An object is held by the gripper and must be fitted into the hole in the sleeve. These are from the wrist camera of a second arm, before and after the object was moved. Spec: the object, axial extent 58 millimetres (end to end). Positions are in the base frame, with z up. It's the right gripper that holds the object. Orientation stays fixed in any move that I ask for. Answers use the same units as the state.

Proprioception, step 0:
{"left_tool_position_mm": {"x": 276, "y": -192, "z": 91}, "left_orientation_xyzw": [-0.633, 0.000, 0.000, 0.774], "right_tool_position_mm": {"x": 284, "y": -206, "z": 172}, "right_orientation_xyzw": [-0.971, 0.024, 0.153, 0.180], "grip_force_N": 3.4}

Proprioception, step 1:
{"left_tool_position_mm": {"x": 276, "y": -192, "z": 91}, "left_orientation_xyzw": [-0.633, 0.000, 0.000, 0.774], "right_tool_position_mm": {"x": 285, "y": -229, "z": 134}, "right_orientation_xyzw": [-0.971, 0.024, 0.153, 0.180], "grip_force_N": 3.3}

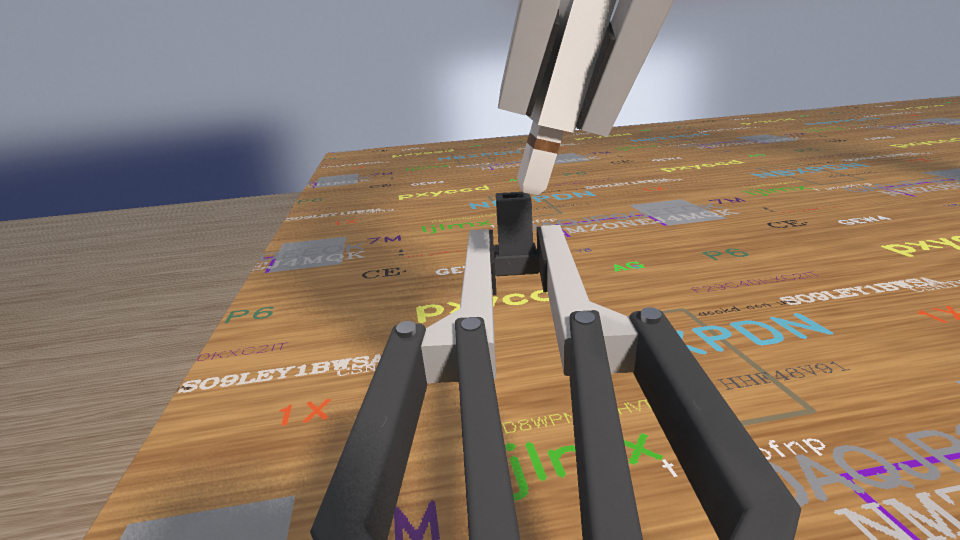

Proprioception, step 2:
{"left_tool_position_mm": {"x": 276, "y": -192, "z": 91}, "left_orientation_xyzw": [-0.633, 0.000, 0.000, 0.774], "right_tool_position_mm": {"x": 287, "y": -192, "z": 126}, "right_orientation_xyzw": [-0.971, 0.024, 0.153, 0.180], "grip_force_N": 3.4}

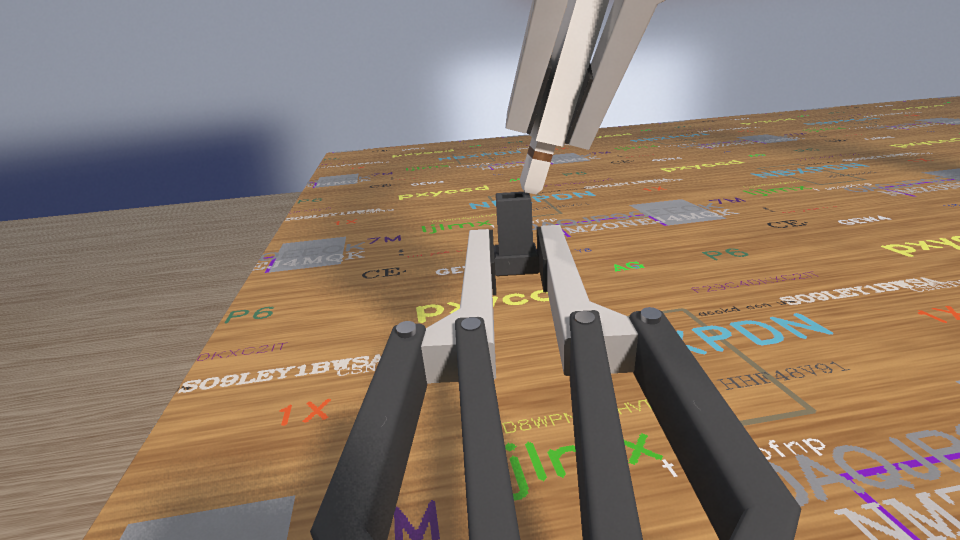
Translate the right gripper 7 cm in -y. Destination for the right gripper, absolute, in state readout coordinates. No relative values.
{"x": 287, "y": -262, "z": 126}
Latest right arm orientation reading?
[-0.971, 0.024, 0.153, 0.180]
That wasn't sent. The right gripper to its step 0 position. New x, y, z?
{"x": 284, "y": -206, "z": 172}
